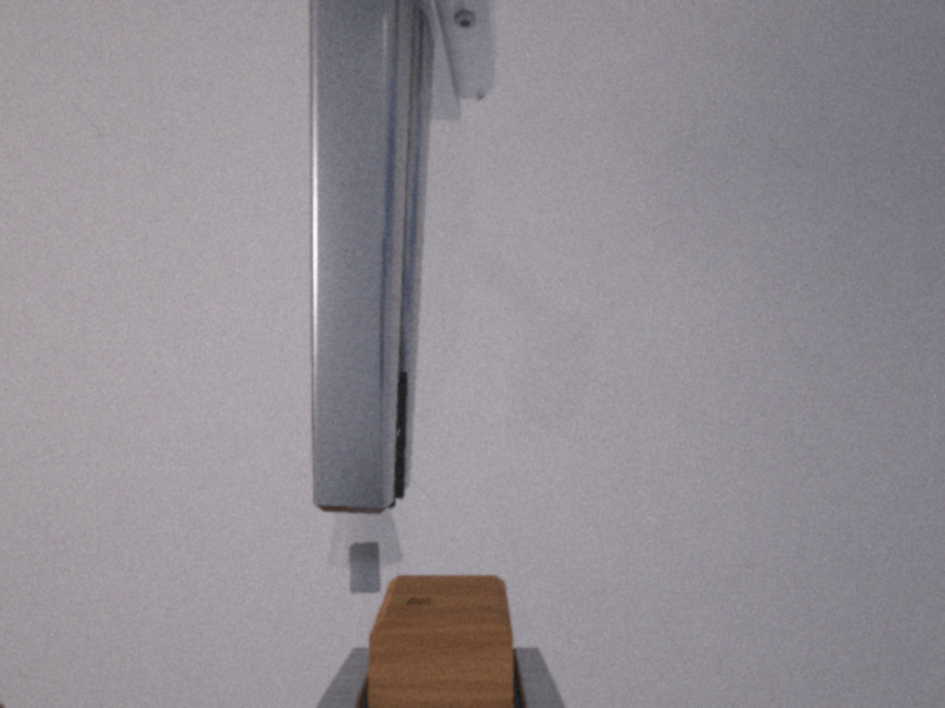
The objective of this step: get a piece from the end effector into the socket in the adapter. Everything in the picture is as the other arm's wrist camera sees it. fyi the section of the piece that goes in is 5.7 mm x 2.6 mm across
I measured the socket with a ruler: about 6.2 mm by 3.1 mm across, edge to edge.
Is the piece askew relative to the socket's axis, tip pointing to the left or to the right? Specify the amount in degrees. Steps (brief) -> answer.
Tip at (366, 590)
10 mm back along its center line: (364, 538)
If it were straight, that would be at (366, 538)
The difference has a component of 1.6 px to the left
At about 5.26 px/mm, that's 1.6 / 5.26 = 0.3 mm
Its tail end leans asin(0.3 / 10) = 2° that way, so its tip points to the right
Answer: right, 2°
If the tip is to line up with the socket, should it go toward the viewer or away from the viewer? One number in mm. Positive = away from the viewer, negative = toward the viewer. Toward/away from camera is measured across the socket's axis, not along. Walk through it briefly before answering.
Tip at (366, 590), socket at (420, 601)
Gap along the axis ≈ 4.0 mm
Pushed straight in, it lands at (366, 610)
Its miss has a component of 6.3 px toward the viewer
Scale that way ≈ 2.2 px/mm
Offset = 6.3 / 2.2 = 2.9 mm
Answer: +2.9
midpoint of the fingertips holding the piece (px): (365, 501)
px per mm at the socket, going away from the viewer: 2.1
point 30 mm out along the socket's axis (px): (420, 451)
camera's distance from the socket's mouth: 12.2 cm
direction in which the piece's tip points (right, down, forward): [0.03, 1.00, 0.02]
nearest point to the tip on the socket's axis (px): (420, 581)
